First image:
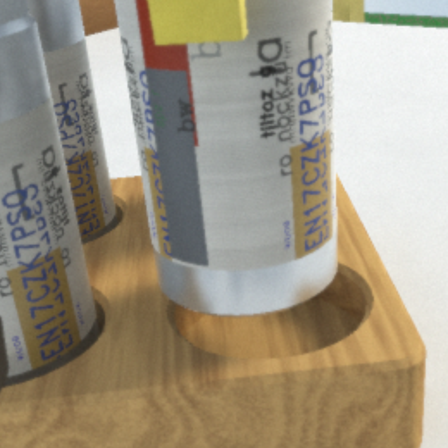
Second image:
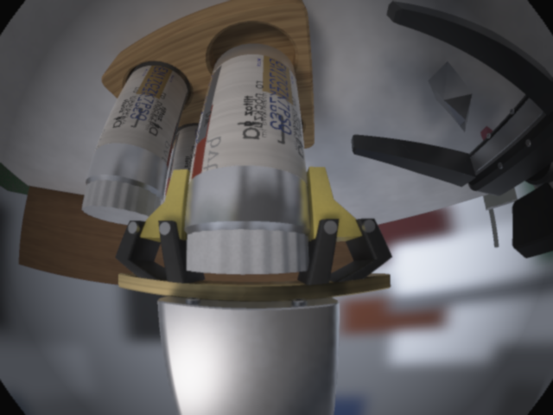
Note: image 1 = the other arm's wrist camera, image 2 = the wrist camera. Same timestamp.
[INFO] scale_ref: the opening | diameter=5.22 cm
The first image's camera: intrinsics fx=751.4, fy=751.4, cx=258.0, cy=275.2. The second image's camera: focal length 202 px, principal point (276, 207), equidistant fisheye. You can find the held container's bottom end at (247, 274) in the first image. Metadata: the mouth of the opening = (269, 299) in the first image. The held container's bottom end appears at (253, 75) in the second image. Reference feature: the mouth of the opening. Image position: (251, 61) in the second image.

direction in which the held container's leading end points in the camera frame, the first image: [0.07, 0.88, 0.48]
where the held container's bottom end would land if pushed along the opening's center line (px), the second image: (254, 67)
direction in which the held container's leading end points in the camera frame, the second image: [-0.02, -0.96, 0.27]
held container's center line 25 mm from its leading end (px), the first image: (240, 186)
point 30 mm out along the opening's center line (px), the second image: (248, 92)

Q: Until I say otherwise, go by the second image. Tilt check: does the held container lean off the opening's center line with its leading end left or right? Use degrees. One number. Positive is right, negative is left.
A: 0
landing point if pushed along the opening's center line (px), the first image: (250, 302)

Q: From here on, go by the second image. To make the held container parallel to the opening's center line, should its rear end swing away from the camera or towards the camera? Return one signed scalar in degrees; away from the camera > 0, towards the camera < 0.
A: 0

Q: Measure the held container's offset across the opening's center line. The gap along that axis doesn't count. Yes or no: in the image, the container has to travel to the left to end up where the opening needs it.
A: Yes

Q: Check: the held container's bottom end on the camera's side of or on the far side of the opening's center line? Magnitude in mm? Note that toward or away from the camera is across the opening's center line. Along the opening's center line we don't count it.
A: 4.9 mm to the far side
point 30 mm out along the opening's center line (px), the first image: (262, 197)
